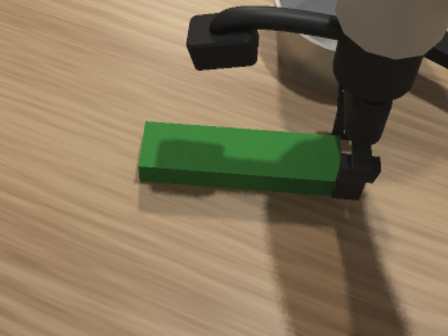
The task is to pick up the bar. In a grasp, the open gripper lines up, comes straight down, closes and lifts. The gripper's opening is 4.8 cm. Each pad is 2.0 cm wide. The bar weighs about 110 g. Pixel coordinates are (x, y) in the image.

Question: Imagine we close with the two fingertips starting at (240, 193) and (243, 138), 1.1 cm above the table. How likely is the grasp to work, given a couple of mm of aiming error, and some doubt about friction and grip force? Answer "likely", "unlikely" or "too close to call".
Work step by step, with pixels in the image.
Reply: Way in: a finger hits the bar at (257, 129).
Answer: unlikely
